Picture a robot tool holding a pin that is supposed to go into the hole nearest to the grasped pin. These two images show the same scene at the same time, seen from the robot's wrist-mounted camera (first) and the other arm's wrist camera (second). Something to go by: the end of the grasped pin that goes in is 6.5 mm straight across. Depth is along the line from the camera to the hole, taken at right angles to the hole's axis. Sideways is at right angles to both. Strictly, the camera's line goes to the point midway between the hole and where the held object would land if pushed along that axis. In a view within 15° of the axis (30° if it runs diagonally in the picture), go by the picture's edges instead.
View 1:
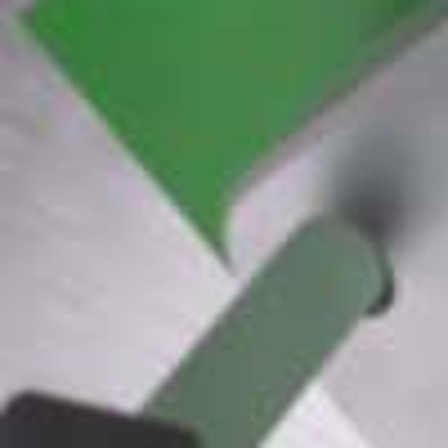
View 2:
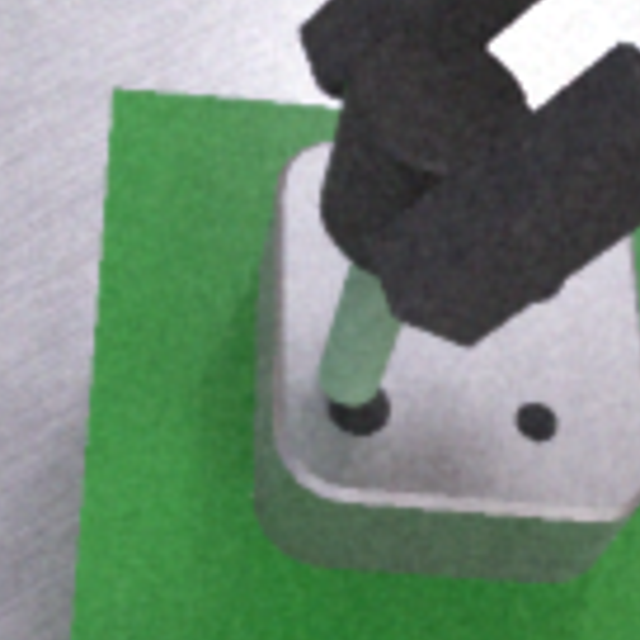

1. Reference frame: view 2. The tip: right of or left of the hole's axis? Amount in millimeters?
left, 2.0 mm

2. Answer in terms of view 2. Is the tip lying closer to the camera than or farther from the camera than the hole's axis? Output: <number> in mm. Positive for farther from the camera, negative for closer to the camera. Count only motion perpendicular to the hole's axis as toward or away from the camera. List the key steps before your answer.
View 2: tip at x=347, y=380, hole at x=358, y=406
View 1: tip at x=342, y=254, hole at x=348, y=272
Let g be the gap along the axis, d the offset away from view 2's camera, and s the offset to the right in view 2
s ≈ -2.0 mm
In view 2 it looks 2.1 mm out along the axis: 0.5 g + 0.87 d + 0.01 s = 2.1
In view 1 it looks -0.6 mm out along the axis: 0.72 g - 0.6 d + 0.33 s = -0.6
Solving: g = 1.4 mm, d = 1.6 mm
So: +1.6

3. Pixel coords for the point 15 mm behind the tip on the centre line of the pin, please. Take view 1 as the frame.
x=226, y=396

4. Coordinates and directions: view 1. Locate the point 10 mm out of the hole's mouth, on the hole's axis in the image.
x=271, y=364

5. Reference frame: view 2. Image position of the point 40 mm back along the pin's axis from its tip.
x=430, y=132

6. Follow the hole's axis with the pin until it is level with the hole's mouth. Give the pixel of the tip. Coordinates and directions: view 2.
x=345, y=387

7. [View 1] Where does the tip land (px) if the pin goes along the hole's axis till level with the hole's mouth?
x=353, y=242

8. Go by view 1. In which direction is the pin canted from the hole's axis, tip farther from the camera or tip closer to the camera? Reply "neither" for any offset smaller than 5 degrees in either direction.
neither

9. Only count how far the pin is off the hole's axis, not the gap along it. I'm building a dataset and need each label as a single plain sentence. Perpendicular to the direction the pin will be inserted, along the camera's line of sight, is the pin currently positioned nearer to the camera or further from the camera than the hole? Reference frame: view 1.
It is positioned nearer to the camera.

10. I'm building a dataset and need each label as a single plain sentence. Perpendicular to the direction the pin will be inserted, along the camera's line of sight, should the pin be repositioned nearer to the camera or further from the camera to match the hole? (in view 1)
It should be repositioned further from the camera.
